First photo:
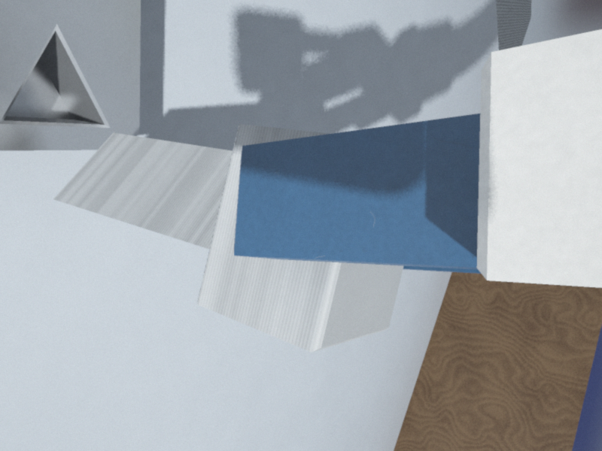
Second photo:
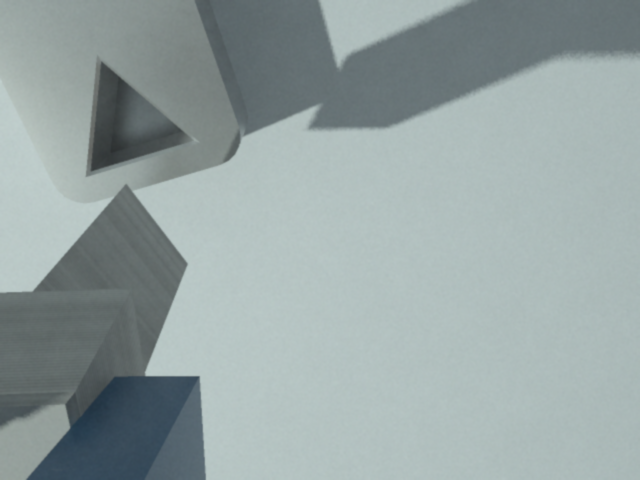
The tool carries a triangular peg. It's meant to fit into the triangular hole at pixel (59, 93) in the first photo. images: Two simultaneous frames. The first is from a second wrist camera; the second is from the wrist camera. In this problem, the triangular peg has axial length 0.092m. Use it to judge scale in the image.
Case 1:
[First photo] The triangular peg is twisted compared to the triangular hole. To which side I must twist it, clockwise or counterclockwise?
Counterclockwise
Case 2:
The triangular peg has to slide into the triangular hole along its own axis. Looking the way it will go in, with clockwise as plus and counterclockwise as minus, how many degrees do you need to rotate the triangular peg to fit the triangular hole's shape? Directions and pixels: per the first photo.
-15°
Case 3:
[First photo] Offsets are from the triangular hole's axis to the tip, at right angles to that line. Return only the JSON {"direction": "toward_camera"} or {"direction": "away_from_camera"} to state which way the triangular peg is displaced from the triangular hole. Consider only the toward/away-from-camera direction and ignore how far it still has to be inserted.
{"direction": "away_from_camera"}
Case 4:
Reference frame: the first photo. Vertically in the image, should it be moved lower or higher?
Higher
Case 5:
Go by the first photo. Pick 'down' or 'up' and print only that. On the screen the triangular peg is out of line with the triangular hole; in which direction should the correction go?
up
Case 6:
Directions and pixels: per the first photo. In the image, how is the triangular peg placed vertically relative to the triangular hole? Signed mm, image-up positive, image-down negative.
-24.6 mm
